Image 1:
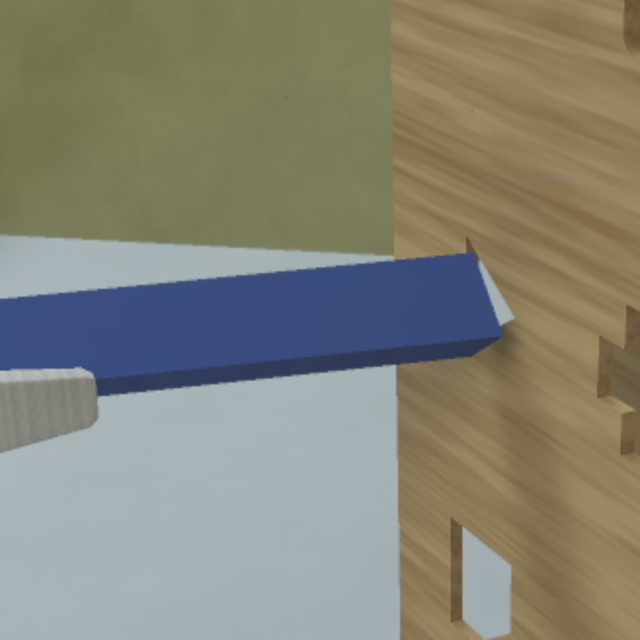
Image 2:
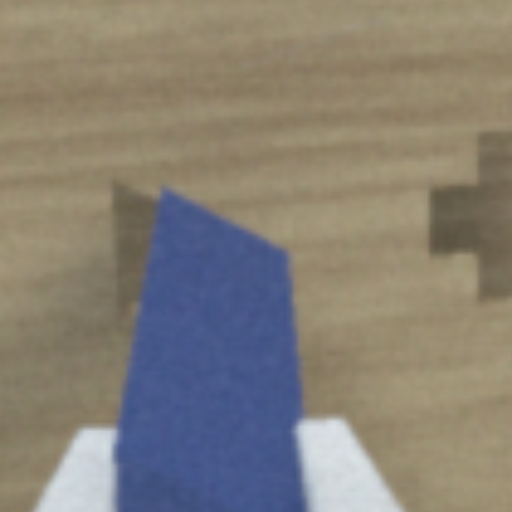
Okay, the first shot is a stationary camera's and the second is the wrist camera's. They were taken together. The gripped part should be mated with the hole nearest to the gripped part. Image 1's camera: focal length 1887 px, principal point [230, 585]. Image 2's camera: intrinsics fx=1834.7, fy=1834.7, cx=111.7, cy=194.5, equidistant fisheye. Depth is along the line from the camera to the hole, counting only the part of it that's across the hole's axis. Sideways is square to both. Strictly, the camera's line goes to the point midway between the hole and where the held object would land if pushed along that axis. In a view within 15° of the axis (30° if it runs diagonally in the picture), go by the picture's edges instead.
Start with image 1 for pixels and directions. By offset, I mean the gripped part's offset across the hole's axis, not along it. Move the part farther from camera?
Yes

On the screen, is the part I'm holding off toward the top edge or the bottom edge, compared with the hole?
bottom

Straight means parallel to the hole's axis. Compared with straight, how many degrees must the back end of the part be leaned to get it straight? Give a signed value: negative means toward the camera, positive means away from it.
-9°

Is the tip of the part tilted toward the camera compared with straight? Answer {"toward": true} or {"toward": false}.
{"toward": true}

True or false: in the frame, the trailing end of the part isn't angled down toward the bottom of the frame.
True

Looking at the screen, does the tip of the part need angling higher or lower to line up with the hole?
Higher
